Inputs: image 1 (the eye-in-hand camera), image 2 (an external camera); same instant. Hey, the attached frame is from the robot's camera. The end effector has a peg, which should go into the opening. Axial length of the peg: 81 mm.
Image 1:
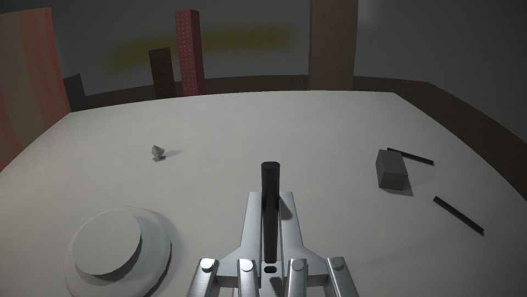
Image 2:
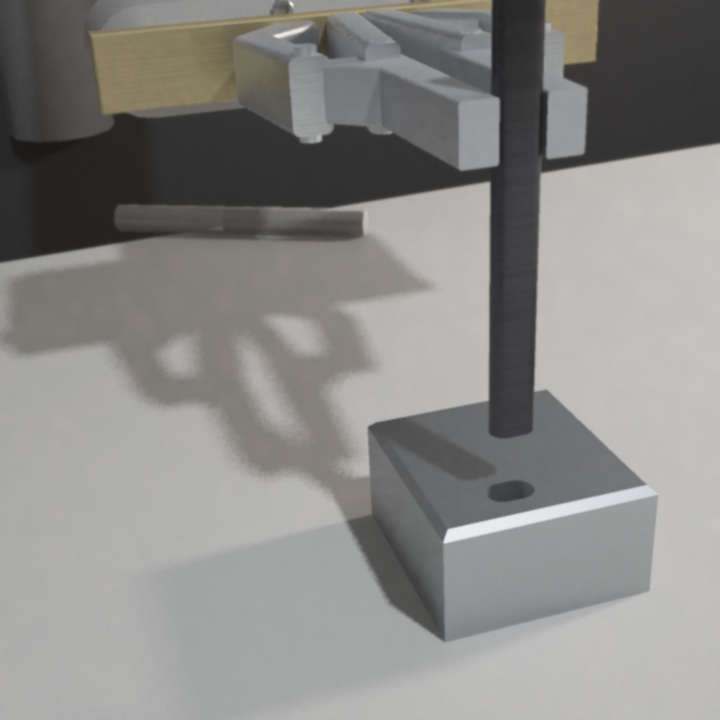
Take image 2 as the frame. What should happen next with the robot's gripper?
It's lined up and straight, so guide it straight in.
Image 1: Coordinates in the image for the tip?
(270, 260)
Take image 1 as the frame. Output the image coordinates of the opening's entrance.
(270, 269)
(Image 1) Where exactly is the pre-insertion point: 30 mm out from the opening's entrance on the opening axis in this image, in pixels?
(270, 247)
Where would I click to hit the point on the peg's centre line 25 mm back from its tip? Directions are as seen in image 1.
(270, 239)
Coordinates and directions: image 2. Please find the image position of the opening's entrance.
(509, 491)
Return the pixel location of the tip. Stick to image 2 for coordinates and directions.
(510, 429)
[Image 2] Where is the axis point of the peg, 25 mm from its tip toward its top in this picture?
(513, 305)
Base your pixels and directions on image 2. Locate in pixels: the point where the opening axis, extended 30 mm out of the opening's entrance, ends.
(512, 349)
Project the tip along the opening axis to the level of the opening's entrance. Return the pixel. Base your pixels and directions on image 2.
(509, 490)
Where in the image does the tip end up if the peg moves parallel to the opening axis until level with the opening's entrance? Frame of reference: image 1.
(270, 269)
